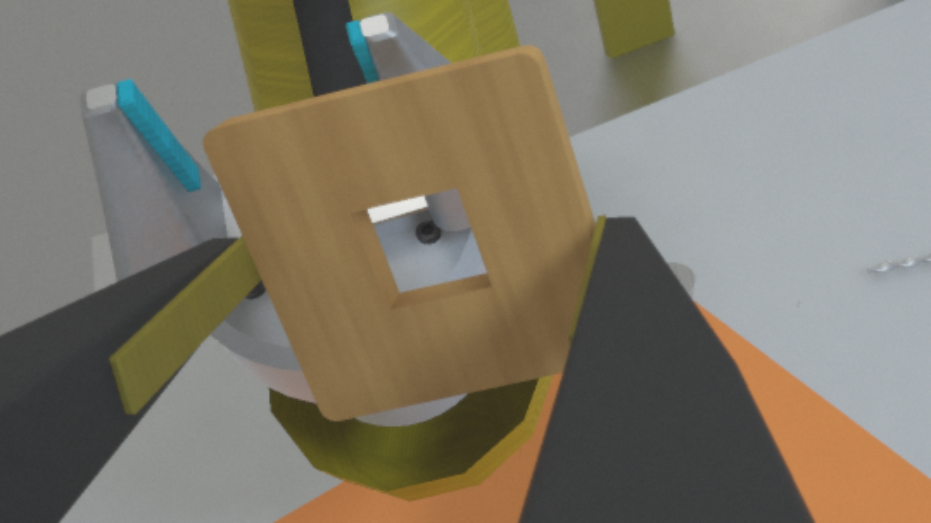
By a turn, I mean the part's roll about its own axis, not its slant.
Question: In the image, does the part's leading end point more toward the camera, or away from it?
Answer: away
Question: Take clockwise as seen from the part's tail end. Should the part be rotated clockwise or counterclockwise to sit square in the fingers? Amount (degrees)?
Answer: 11° clockwise
